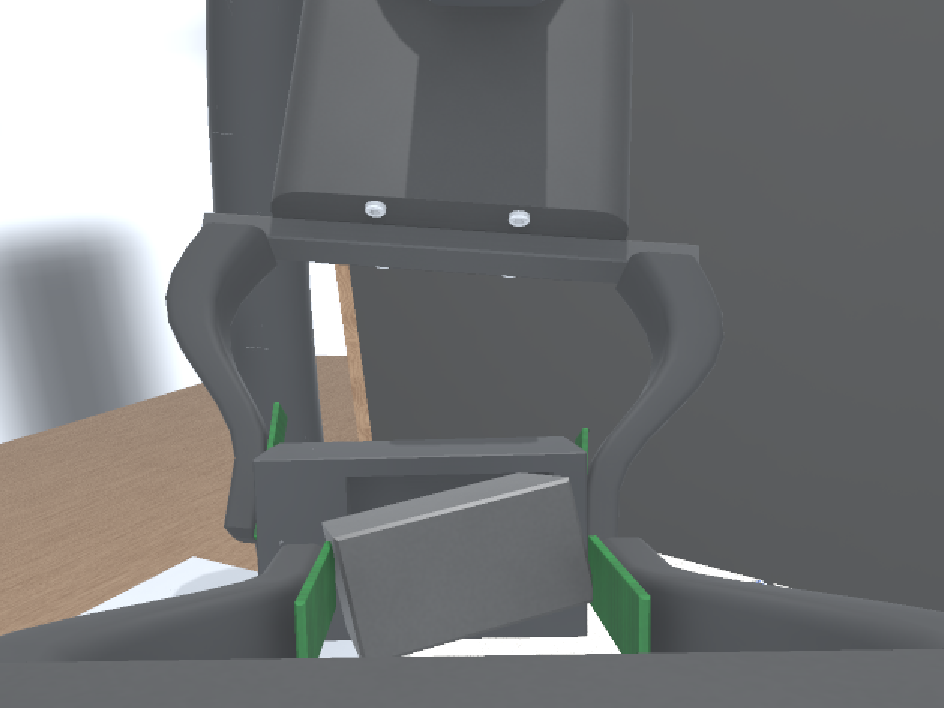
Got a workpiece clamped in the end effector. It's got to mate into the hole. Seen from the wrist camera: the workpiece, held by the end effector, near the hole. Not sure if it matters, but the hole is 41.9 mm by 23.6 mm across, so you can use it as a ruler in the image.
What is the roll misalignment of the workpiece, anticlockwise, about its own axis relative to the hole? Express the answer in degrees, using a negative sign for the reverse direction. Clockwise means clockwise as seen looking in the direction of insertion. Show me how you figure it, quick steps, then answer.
Across its leading end, its midline runs from x=422, y=500 to x=445, y=598
Matched to the hole, that would run from x=431, y=498 to x=435, y=599
So it's rolled about 11° anticlockwise
=> 11
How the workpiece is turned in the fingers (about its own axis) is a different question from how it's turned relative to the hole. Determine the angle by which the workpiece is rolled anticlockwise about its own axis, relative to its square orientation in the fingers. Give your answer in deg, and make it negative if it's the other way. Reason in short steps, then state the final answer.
Across its leading end, its midline runs from x=422, y=500 to x=445, y=598
Square in the fingers, that would run from x=432, y=498 to x=435, y=599
So it's rolled about 12° anticlockwise
=> 12
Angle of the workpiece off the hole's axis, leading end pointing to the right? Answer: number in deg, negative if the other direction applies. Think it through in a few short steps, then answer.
Leading end at x=433, y=549
20 mm back along its center line: x=458, y=564
If it were straight, that would be at x=434, y=580
The difference has a component of 23.8 px to the right
At about 6.17 px/mm, that's 23.8 / 6.17 = 3.9 mm
Its tail end leans asin(3.9 / 20) = 11° that way, so its leading end points to the left
=> -11
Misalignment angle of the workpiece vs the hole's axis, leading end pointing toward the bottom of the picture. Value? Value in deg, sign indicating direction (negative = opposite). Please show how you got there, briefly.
Leading end at x=433, y=549
20 mm back along its center line: x=458, y=564
If it were straight, that would be at x=434, y=580
The difference has a component of 15.8 px toward the top of the picture
At about 6.0 px/mm, that's 15.8 / 6.0 = 2.6 mm
Its tail end leans asin(2.6 / 20) = 7° that way, so its leading end points toward the bottom of the picture
=> 7
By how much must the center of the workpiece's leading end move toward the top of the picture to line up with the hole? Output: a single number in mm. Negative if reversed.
0.1
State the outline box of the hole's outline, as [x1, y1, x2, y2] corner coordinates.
[345, 472, 555, 590]
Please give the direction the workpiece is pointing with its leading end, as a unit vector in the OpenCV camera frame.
[-0.16, 0.03, 0.99]
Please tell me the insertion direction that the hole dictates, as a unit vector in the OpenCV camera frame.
[0.03, -0.10, 0.99]
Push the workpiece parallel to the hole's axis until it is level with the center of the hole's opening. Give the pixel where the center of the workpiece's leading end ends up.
x=433, y=532
